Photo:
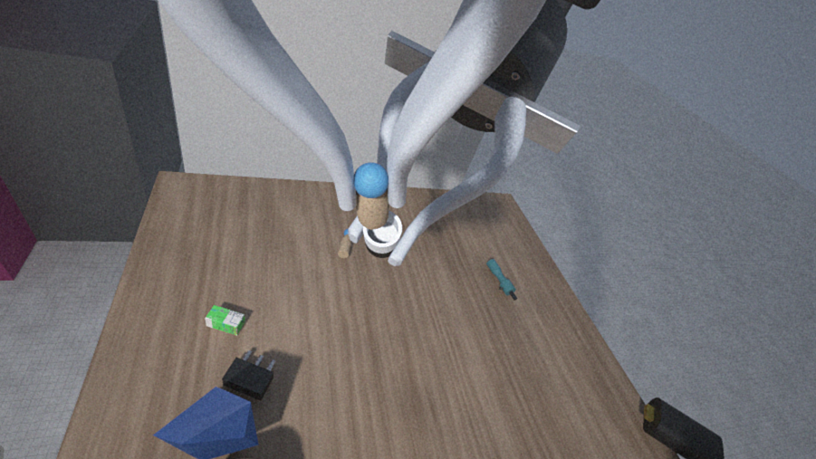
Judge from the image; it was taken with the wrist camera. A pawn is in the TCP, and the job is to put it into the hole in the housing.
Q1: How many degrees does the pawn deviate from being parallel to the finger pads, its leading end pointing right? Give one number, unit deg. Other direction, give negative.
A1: 0
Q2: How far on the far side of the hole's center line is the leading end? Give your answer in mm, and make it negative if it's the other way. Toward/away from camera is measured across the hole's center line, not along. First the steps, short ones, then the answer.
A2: Leading end at [373, 214], hole at [382, 227]
Gap along the axis ≈ 10.7 mm
Pushed straight in, it lands at [373, 221]
Its miss has a component of 6.3 px away from the camera
Scale that way ≈ 2.04 px/mm
Offset = 6.3 / 2.04 = 3.1 mm
Answer: 3.1
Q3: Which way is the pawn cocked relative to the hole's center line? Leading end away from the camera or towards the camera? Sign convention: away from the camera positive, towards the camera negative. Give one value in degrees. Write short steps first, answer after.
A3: If it were straight, the pawn would be seen about 18° from end-on
It's seen about 18° from end-on
Its tail end leans 18 - 18 = 0°
Answer: 0
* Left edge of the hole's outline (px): [366, 228]
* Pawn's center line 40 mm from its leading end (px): [371, 179]
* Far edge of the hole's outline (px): [382, 212]
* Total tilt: 0°
